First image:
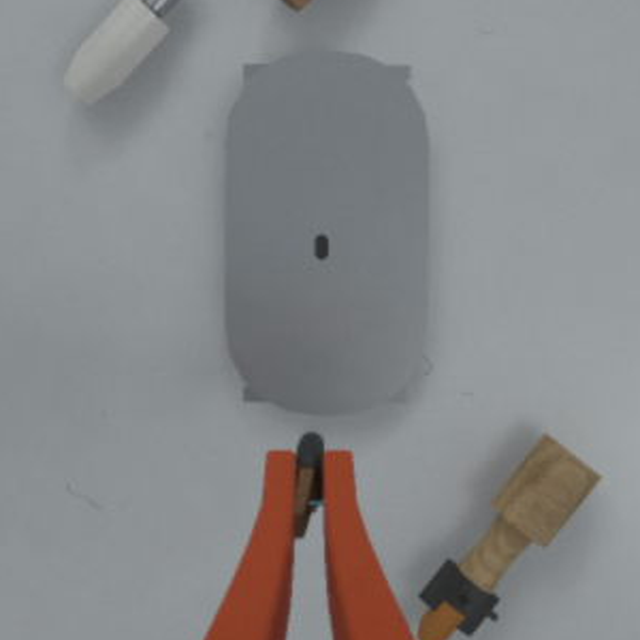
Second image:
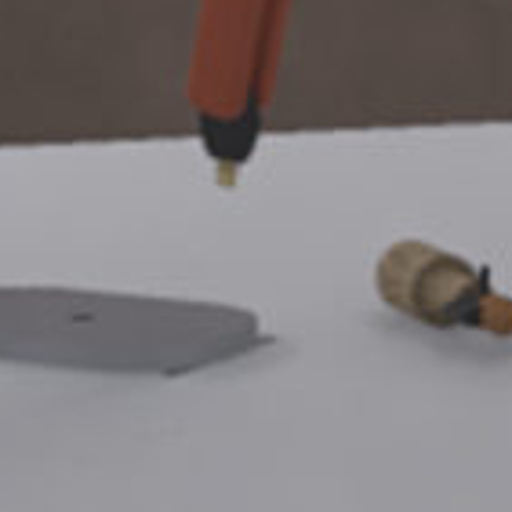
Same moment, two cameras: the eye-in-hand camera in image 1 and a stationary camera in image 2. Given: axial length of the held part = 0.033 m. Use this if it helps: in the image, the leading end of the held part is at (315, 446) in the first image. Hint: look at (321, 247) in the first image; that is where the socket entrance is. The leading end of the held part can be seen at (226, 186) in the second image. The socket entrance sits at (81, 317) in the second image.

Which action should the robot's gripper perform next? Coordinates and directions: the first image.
Tilt the held part's back end 5 degrees to the right and 8 degrees toward the top of the picture, pivoting on its leading end. Shift the held part 1.4 mm to the right and 35.0 mm toward the top of the picture. Then slide it straight in.
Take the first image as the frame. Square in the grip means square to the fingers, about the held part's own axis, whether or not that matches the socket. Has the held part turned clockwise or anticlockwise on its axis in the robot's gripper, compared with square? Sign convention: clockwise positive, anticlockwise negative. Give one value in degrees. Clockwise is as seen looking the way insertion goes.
0
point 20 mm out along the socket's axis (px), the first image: (322, 248)
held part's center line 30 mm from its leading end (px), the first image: (301, 515)
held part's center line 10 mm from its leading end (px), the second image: (228, 132)
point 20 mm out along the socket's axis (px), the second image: (76, 213)
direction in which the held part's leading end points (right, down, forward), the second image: [-0.02, 0.93, 0.36]
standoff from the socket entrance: 27.6 mm
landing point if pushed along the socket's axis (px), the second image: (231, 335)
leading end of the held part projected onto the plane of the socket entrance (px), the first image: (314, 418)
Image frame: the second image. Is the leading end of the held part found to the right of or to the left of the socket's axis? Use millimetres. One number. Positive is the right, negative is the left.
27.8
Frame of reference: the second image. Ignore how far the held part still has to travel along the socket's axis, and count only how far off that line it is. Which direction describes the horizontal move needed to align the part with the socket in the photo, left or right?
Left
